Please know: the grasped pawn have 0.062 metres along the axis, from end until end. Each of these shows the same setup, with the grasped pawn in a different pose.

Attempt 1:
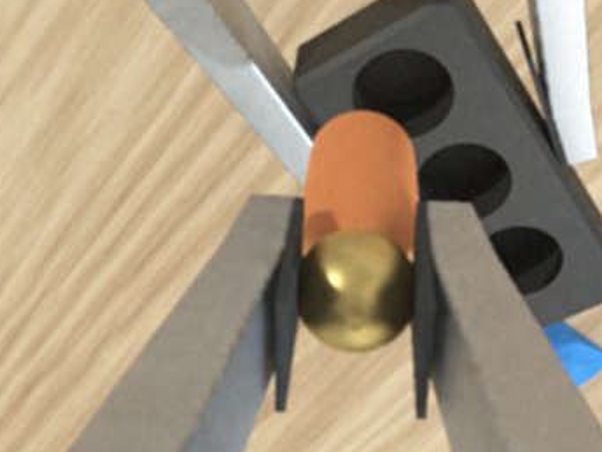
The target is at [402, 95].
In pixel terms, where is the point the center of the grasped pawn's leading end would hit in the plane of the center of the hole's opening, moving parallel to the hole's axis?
[364, 88]
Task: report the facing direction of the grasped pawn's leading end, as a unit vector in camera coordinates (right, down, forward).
[0.04, -0.44, 0.90]
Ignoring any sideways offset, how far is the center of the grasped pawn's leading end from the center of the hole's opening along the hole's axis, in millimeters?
30 mm

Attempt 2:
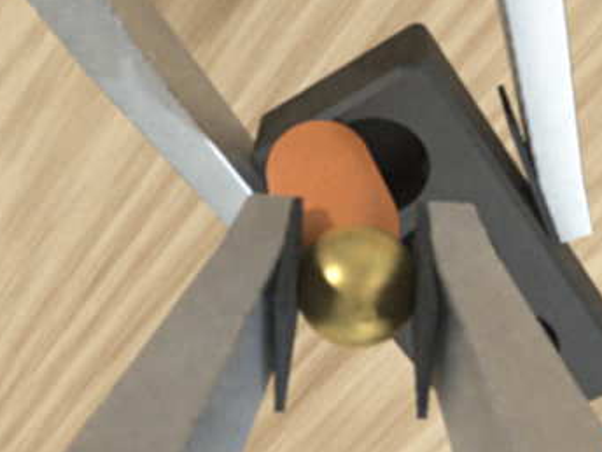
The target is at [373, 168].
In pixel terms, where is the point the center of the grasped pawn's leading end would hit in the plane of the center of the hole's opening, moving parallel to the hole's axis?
[319, 161]
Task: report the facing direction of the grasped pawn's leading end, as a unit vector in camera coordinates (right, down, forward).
[-0.13, -0.38, 0.91]
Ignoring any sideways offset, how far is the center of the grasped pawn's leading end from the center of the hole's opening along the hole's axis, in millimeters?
3 mm

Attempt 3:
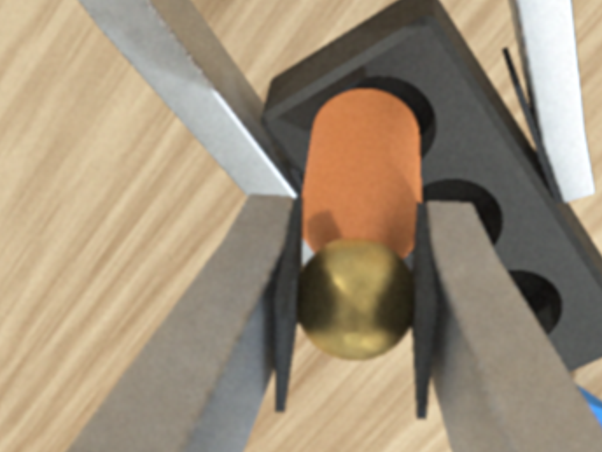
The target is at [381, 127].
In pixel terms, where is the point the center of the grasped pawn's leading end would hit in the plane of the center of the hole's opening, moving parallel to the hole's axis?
[366, 112]
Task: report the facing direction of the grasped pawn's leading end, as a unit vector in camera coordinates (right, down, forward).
[0.05, -0.55, 0.83]
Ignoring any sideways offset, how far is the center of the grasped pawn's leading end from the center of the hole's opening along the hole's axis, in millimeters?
11 mm

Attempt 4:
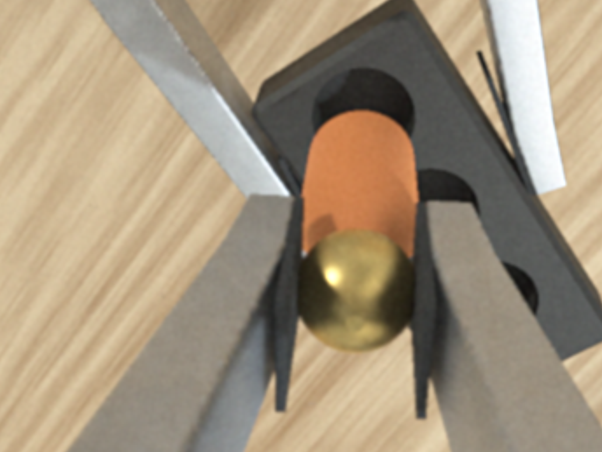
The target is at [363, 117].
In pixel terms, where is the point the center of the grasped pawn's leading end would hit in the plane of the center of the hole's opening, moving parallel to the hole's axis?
[363, 117]
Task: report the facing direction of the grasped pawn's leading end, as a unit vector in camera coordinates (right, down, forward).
[0.04, -0.44, 0.90]
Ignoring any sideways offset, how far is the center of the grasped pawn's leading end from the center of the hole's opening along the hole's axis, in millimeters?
26 mm

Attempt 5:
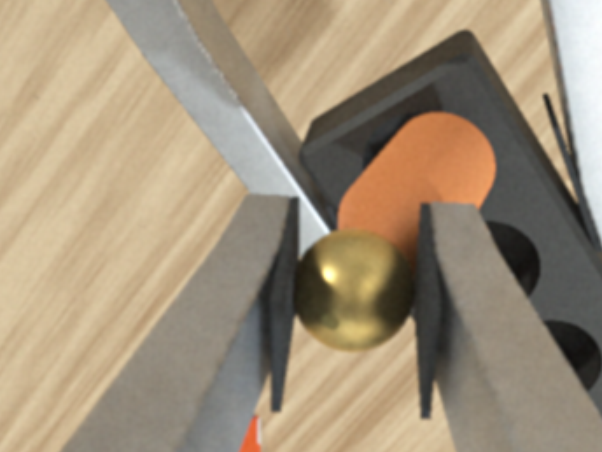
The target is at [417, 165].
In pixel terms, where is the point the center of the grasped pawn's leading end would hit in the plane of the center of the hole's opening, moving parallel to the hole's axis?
[443, 145]
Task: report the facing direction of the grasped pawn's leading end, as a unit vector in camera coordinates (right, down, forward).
[0.36, -0.42, 0.83]
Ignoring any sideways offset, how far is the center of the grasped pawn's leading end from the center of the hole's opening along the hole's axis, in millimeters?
9 mm

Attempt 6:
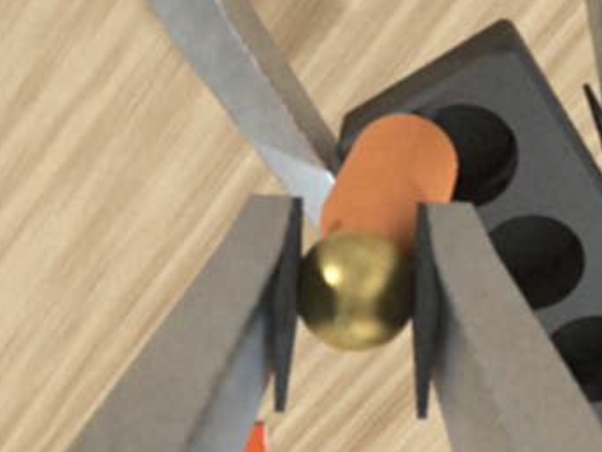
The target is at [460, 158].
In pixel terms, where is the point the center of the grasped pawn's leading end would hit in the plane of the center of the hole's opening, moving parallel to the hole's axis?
[404, 156]
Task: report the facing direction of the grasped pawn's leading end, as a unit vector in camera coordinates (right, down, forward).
[0.20, -0.42, 0.88]
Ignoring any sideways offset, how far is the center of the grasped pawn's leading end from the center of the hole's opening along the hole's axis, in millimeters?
4 mm
